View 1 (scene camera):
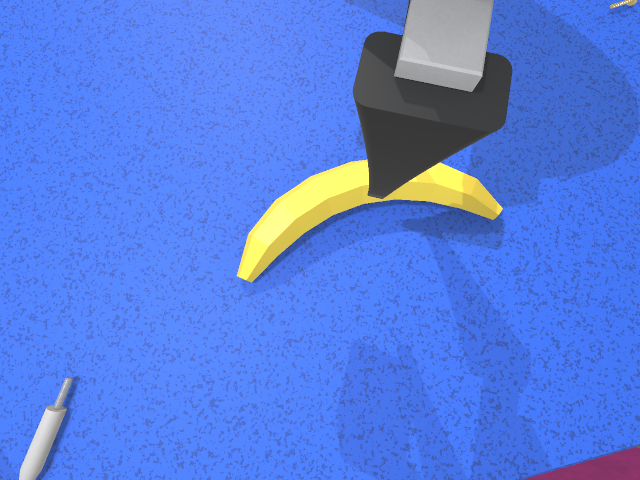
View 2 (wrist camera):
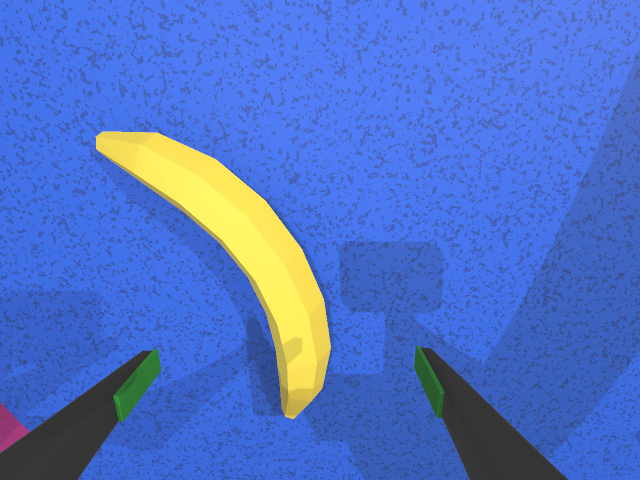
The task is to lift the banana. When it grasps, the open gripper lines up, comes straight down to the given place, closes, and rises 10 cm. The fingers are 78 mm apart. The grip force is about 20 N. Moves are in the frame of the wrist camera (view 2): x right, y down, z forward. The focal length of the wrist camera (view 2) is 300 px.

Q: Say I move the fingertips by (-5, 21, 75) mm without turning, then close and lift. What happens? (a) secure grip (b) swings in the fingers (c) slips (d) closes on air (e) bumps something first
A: a

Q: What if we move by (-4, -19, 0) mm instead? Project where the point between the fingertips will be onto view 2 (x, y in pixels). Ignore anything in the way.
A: (273, 295)

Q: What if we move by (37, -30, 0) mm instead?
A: (407, 261)
